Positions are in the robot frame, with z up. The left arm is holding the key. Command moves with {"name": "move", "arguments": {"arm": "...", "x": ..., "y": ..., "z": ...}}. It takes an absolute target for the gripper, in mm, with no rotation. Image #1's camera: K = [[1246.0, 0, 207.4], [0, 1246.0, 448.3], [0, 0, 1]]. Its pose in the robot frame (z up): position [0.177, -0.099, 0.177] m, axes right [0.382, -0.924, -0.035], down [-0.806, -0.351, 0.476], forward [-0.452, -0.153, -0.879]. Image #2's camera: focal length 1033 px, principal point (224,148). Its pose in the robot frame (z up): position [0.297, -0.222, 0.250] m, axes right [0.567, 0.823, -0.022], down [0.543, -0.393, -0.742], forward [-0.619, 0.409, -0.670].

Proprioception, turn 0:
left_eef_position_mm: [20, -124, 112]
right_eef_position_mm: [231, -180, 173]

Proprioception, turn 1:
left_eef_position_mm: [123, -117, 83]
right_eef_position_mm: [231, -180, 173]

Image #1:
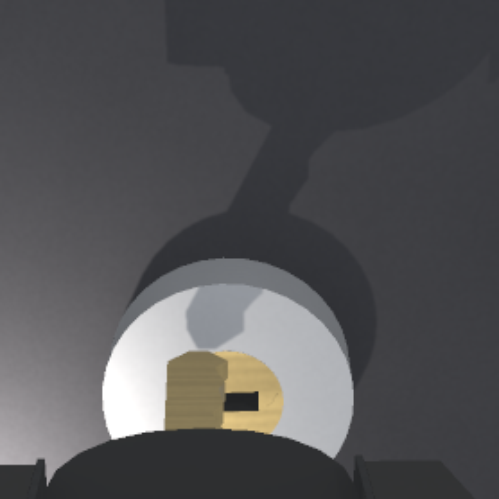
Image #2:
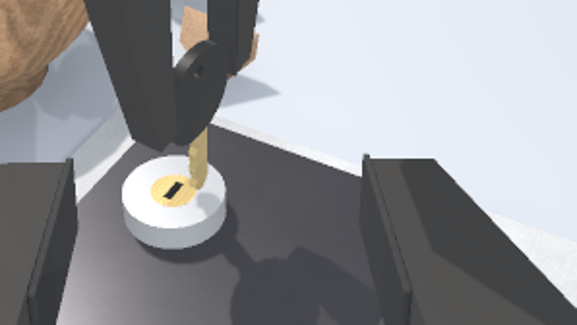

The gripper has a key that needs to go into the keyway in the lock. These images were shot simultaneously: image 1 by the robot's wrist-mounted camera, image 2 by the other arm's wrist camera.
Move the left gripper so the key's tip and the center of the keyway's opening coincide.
{"name": "move", "arguments": {"arm": "left", "x": 118, "y": -122, "z": 81}}
